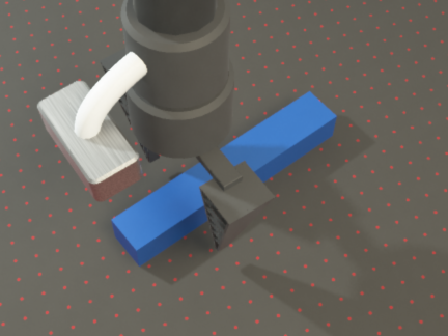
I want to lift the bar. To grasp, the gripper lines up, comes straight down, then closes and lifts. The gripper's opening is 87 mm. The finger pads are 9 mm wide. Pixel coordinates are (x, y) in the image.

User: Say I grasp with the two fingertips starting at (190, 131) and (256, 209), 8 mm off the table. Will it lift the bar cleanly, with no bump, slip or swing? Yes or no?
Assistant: Yes
